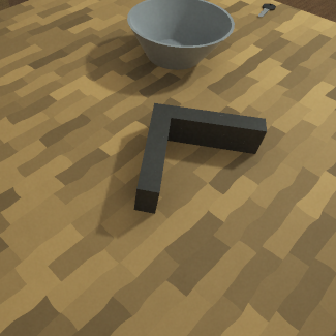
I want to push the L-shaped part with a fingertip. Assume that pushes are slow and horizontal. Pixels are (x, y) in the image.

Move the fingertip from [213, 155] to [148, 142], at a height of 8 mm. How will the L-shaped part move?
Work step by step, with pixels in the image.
In the image, it goes mostly left.
The center of mass is at [181, 143]. Projected to the push's height, it's at [180, 148].
The push's line passes through the center of mass.
Pushing left, through the center of mass, slides it with almost no turn.
Answer: It slides along with almost no turn.
